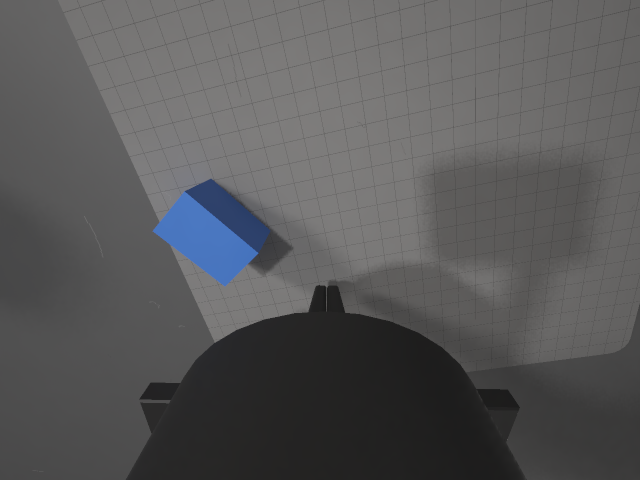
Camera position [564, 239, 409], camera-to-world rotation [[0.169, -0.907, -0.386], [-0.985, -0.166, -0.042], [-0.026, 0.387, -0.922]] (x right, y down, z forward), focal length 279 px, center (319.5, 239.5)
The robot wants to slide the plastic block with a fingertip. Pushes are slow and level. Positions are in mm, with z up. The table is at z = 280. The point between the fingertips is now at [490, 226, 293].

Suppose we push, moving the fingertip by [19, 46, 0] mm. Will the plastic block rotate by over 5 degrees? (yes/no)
no

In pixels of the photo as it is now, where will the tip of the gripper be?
[234, 238]

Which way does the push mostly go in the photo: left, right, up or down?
left

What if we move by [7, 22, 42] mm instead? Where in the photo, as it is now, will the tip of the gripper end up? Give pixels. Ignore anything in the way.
[265, 331]
